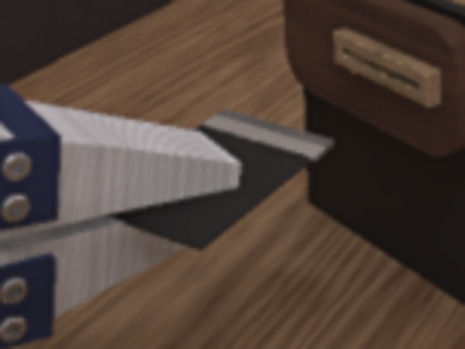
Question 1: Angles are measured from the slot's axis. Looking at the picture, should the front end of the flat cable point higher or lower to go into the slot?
lower
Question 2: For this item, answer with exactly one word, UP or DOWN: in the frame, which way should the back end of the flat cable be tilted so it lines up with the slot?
UP
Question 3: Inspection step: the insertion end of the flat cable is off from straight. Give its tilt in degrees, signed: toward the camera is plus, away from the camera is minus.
-24°
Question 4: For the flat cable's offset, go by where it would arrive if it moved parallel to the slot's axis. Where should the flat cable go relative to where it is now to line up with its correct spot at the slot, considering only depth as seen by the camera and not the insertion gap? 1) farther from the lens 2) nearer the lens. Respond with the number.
2
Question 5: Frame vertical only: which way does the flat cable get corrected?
Toward the top
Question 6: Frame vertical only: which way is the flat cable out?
Toward the bottom
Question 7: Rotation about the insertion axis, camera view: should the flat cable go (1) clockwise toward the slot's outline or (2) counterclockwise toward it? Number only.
2
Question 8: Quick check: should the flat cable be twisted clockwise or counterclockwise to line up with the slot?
counterclockwise
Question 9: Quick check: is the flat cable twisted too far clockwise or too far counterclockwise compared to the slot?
clockwise
